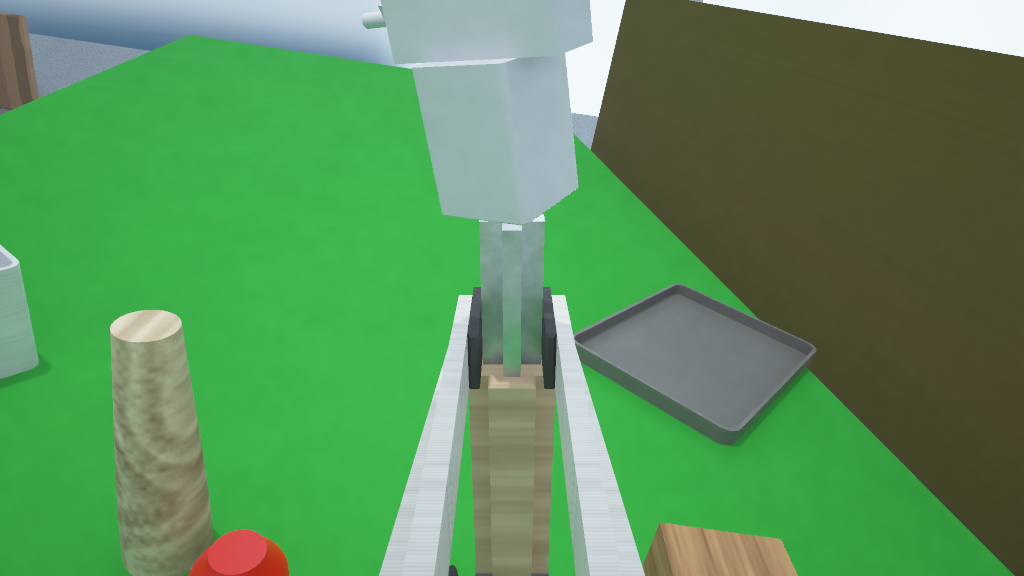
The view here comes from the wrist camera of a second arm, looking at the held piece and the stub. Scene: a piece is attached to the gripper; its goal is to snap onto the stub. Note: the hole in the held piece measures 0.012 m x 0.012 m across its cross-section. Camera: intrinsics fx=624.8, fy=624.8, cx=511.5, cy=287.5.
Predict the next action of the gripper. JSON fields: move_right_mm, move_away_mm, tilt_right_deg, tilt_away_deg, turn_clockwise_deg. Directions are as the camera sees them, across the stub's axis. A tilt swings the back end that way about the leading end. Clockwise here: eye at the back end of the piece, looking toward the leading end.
{"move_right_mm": 0.1, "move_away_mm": 9.0, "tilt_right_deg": 8, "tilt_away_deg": -1, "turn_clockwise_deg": -34}
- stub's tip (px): x=512, y=217
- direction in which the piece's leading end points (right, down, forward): [0.14, 0.87, 0.46]
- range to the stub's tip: 10.7 cm
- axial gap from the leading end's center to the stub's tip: 6.3 mm
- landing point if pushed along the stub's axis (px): x=511, y=239
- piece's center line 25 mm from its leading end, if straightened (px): x=511, y=25
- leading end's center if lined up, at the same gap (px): x=512, y=182
